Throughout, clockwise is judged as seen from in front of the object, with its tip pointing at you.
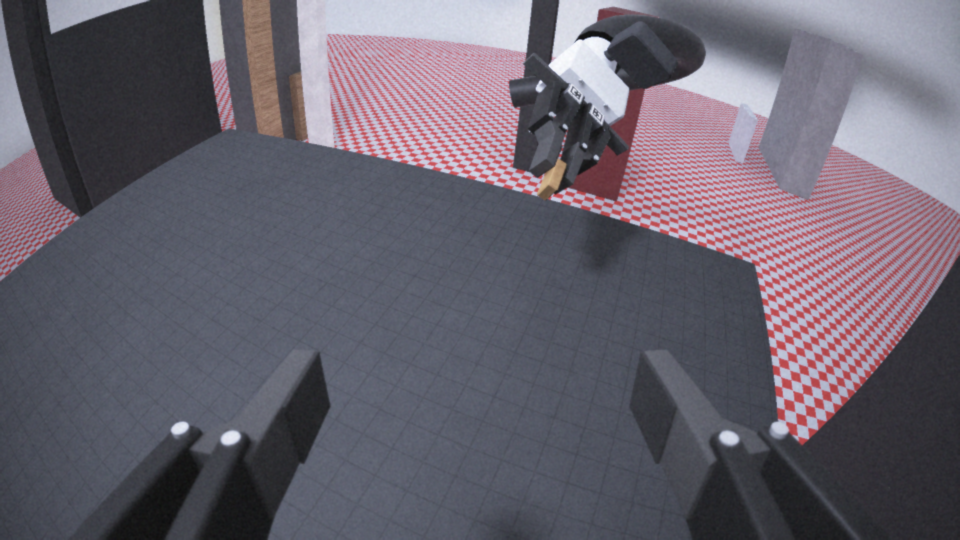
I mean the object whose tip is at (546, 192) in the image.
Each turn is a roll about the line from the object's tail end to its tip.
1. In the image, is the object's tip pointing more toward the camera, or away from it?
toward
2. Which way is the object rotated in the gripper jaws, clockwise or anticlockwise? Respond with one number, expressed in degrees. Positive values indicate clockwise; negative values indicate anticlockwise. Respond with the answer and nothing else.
-10
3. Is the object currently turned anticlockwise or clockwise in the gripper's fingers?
anticlockwise
